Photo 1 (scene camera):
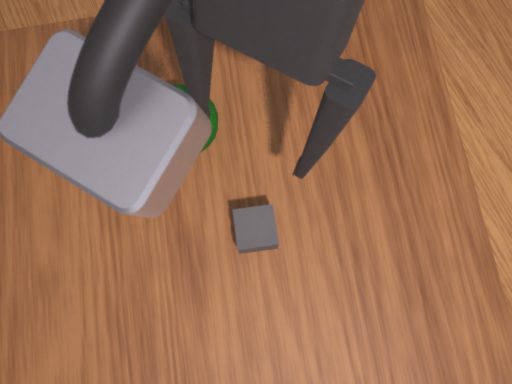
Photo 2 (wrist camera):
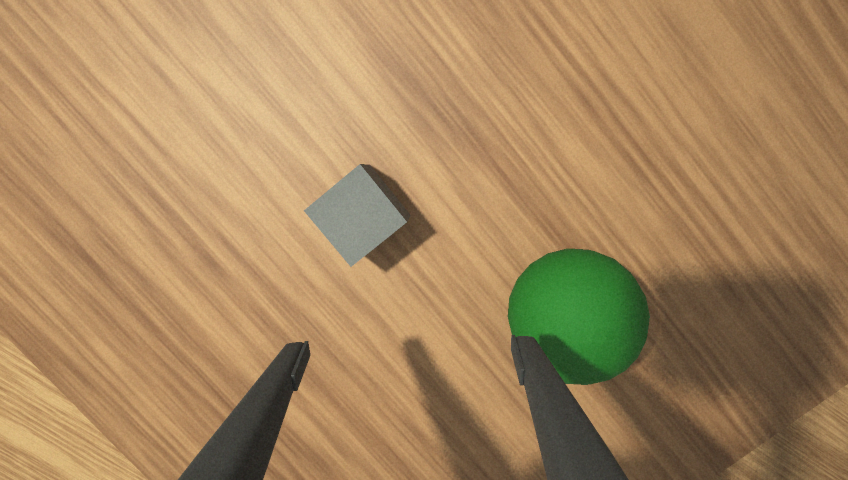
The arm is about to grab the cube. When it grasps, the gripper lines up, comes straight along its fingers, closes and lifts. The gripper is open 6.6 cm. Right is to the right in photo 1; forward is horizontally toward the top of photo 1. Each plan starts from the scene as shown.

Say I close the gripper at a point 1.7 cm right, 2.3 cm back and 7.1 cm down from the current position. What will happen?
The fingers miss it, and close on air.

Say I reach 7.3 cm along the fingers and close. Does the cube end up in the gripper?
No

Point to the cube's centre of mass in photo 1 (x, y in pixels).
[255, 229]

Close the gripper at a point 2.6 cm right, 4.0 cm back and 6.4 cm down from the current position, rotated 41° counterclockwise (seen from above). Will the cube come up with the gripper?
No

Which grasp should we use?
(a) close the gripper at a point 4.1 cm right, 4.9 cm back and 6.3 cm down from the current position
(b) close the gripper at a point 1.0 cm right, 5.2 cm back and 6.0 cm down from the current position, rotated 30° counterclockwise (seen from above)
(b)

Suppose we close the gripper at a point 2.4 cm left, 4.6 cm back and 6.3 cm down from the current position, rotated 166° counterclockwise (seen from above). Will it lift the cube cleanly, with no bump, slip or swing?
No.

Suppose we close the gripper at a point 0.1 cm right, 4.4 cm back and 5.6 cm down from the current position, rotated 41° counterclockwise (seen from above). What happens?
It's held firmly, and lifts cleanly.

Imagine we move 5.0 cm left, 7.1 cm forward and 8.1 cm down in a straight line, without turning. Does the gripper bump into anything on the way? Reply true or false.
true

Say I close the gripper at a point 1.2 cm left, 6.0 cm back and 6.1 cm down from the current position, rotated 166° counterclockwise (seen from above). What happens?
A finger catches its edge, and pushes it aside.

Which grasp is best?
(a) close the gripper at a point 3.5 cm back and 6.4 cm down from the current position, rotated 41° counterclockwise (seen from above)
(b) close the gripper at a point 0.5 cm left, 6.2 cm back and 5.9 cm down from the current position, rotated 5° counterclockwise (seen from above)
(a)
